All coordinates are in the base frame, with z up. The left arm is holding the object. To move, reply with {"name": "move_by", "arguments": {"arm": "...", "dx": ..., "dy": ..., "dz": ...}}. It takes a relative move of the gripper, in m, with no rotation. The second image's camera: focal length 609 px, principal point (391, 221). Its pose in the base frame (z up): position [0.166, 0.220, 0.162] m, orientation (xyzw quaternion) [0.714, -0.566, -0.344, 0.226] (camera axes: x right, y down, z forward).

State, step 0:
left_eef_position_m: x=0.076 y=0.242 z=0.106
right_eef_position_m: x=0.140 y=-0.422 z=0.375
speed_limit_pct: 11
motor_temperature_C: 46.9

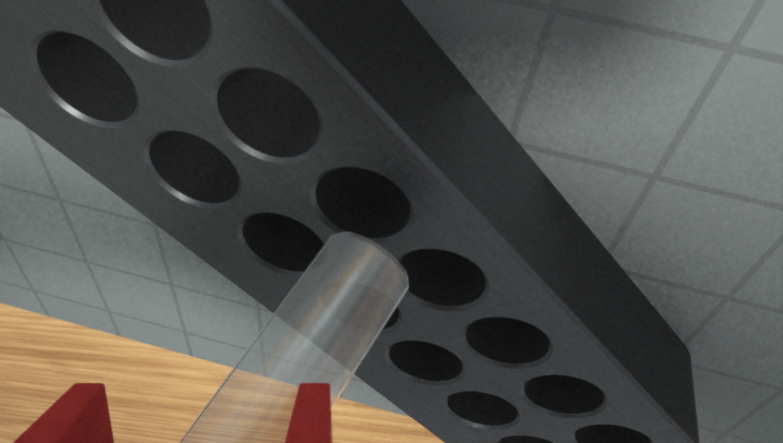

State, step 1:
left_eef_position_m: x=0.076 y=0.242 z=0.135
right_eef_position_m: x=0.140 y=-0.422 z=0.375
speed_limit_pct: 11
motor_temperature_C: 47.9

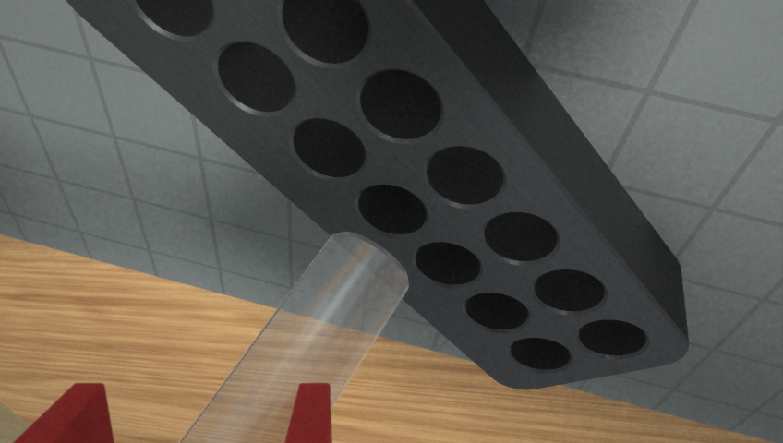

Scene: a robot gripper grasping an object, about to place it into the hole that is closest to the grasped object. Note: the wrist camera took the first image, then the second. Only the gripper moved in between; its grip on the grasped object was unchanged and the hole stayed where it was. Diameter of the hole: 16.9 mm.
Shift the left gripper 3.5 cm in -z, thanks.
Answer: {"name": "move_by", "arguments": {"arm": "left", "dx": 0.000, "dy": 0.000, "dz": -0.035}}
